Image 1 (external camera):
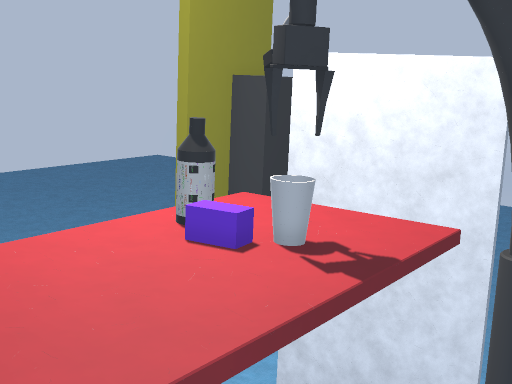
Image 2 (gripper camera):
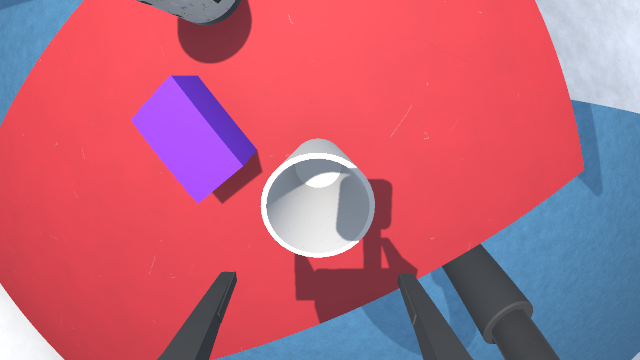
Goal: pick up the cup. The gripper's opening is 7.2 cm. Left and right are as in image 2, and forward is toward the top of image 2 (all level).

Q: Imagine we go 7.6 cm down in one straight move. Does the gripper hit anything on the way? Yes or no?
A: Yes
